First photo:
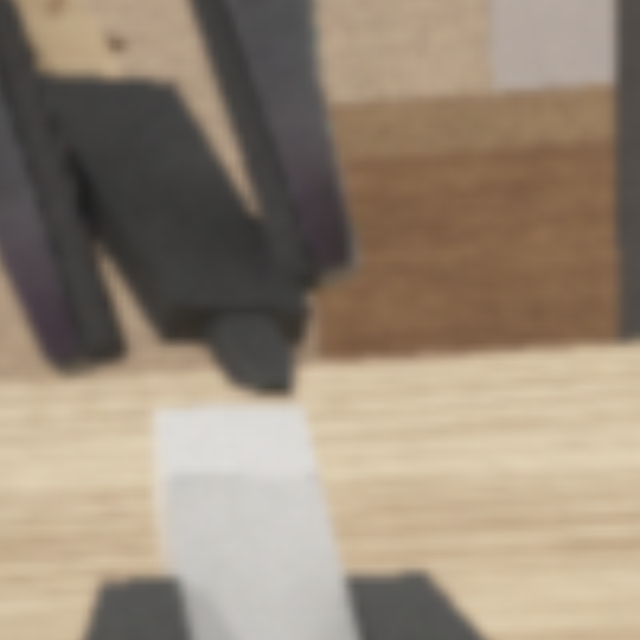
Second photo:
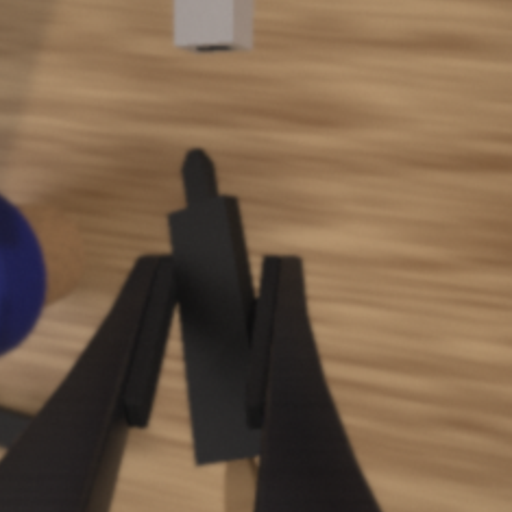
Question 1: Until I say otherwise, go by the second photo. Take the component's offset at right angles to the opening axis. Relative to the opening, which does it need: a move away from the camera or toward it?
toward

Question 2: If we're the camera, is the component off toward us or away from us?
away from us

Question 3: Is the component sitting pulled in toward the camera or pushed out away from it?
Pushed out away from the camera, 3.2 mm.

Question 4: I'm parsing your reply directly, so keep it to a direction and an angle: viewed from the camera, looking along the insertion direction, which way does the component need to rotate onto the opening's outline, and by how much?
clockwise 10.8°

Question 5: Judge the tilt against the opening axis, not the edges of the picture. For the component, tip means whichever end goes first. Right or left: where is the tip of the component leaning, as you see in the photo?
left

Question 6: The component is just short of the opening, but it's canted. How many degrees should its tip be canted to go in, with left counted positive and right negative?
-8.3°

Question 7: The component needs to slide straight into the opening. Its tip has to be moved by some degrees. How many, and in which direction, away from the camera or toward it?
13.8 degrees, toward the camera.

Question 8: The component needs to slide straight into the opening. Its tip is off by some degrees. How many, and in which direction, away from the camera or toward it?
13.8 degrees, away from the camera.

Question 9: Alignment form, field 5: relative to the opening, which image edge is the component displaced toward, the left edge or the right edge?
Left edge

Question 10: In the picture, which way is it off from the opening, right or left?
left

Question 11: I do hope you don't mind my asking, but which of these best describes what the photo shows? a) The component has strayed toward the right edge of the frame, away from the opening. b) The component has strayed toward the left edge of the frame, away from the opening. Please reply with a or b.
b
